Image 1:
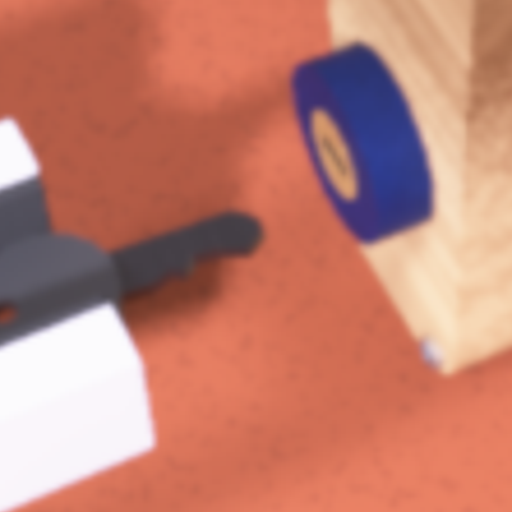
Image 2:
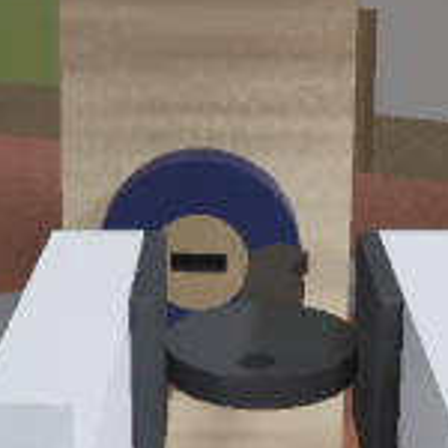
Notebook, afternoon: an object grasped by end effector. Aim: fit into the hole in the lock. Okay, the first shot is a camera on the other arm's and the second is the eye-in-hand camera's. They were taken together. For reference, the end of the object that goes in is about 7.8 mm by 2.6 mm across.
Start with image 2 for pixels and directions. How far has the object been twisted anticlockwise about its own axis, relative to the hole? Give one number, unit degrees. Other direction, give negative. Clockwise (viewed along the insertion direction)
1
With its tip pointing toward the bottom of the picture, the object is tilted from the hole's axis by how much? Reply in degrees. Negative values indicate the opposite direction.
-4
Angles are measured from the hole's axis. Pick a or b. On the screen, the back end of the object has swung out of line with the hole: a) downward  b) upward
a
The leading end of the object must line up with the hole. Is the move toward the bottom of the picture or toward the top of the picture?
down
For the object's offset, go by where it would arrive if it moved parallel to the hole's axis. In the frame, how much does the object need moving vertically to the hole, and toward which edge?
6 mm, toward the bottom edge
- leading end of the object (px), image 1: (262, 228)
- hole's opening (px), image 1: (334, 155)
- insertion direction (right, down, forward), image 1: [0.88, -0.37, 0.29]
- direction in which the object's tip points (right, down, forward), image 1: [0.93, -0.33, 0.17]
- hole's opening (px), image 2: (198, 262)
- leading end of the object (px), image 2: (284, 253)
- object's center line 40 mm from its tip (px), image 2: (253, 387)
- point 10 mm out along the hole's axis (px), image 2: (196, 283)
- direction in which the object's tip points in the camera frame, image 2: [0.11, -0.35, 0.93]
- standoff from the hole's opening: 17 mm
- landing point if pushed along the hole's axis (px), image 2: (280, 222)
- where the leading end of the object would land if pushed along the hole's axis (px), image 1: (368, 186)
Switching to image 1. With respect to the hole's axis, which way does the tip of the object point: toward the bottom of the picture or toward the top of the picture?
down
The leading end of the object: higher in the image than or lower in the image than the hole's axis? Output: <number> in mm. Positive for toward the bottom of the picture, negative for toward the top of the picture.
6
